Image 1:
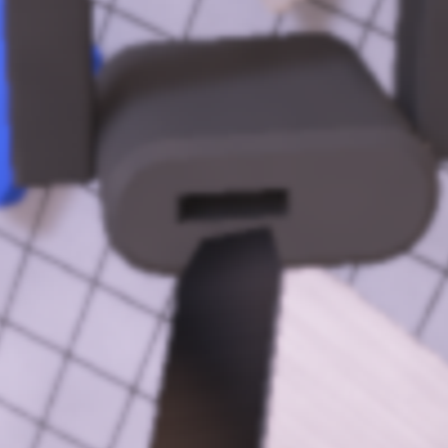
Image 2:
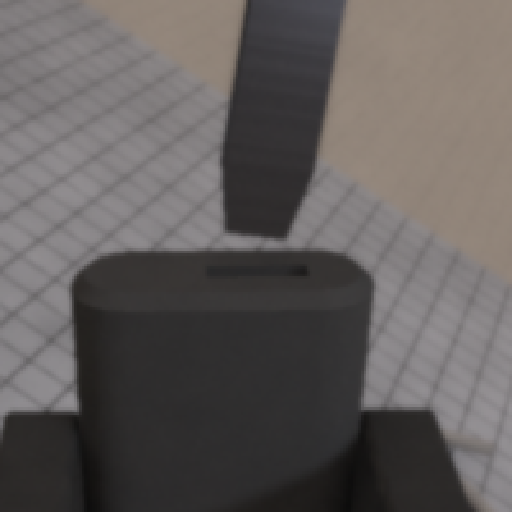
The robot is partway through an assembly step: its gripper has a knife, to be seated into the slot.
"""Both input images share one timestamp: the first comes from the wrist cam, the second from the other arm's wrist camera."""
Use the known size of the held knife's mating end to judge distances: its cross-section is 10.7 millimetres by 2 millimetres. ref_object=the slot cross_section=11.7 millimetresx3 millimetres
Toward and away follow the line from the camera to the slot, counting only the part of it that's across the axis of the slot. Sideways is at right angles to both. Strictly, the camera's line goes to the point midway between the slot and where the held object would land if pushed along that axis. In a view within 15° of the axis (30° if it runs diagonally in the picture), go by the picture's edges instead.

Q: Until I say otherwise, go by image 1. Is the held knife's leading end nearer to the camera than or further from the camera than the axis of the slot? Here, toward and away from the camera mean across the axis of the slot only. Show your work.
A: Image 1: tip at [236, 235], slot at [233, 205]
Image 2: tip at [255, 236], slot at [256, 271]
Let g be the gap along the axis, d the offset away from image 1's camera, and s the offset to the right in image 1
s ≈ -0.6 mm
In image 1 it looks 3.0 mm out along the axis: 0.26 g + 0.97 d = 3.0
In image 2 it looks 4.0 mm out along the axis: 0.9 g + 0.4 d - 0.17 s = 4.0
Solving: g = 3.4 mm, d = 2.2 mm
So: further

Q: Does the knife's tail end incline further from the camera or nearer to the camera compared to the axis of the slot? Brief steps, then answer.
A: Tip at [236, 235]
30 mm back along its center line: [211, 413]
If it were straight, that would be at [265, 325]
The difference has a component of 70.5 px further from the camera
At about 10.42 px/mm, that's 70.5 / 10.42 = 6.8 mm
Its tail end leans asin(6.8 / 30) = 13° that way, so its tip points nearer to the camera
So: further

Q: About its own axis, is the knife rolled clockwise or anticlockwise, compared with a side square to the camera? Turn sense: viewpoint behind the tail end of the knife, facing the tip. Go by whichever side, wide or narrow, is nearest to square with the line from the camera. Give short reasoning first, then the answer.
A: Across its tip, its midline runs from [202, 242] to [271, 229]
Square to the camera, that would run from [201, 232] to [272, 239]
So it's rolled about 20° anticlockwise
So: anticlockwise

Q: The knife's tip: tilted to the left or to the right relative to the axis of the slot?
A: right

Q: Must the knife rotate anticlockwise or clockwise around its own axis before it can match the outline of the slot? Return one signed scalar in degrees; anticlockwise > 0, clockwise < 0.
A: -13

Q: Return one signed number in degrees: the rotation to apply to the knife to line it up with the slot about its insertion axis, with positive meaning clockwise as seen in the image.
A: 13
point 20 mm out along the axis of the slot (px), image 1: [250, 259]
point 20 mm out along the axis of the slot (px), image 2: [264, 98]
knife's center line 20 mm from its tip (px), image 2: [286, 54]
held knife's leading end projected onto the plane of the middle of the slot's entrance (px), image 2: [254, 262]
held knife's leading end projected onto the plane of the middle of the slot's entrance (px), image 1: [234, 227]

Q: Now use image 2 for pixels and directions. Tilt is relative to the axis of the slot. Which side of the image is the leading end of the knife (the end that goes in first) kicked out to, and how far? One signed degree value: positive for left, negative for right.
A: 8°
